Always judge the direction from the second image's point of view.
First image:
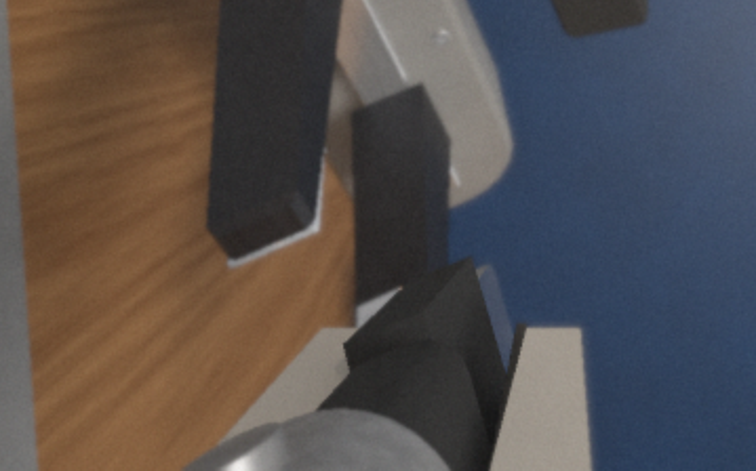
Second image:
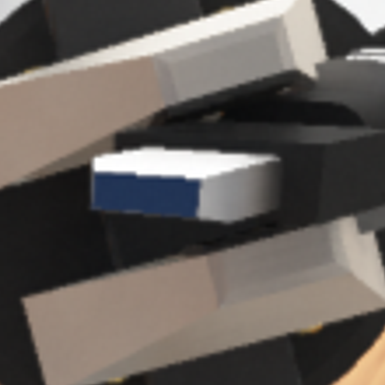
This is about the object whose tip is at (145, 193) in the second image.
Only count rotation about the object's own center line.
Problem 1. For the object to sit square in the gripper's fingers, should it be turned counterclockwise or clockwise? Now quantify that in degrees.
21° counterclockwise
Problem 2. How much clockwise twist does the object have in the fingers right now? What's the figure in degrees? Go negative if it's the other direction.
21
